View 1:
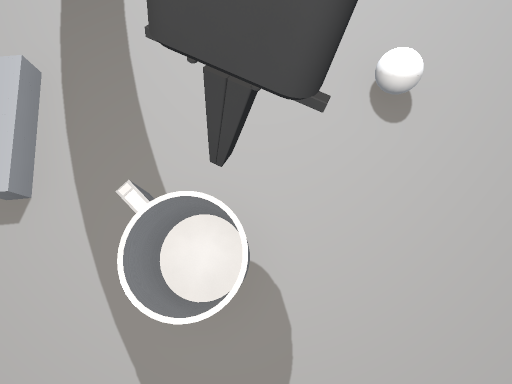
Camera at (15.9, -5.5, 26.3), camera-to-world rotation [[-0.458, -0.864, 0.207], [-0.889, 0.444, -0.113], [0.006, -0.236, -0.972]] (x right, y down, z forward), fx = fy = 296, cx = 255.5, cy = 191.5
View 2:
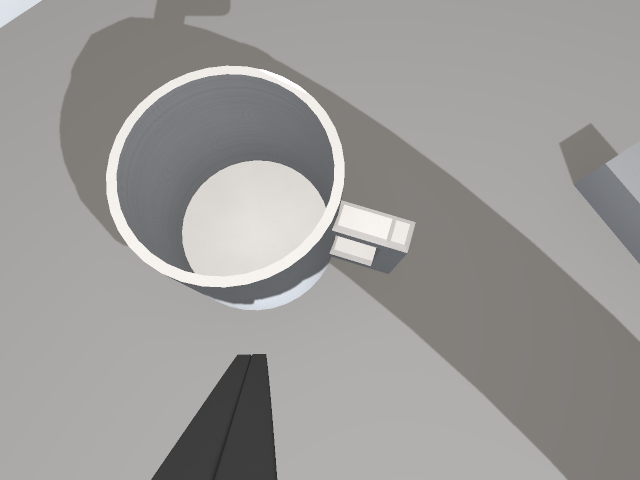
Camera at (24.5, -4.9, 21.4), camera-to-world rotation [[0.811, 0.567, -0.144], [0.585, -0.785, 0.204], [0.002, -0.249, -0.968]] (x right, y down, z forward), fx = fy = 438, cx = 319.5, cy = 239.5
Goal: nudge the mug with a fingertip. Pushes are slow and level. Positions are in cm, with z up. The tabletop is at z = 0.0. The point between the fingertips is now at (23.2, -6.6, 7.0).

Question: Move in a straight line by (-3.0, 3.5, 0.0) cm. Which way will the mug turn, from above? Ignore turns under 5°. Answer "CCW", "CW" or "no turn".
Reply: no turn

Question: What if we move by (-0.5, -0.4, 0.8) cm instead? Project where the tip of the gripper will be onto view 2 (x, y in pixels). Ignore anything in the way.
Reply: (227, 380)

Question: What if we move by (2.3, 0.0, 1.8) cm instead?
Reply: (312, 432)
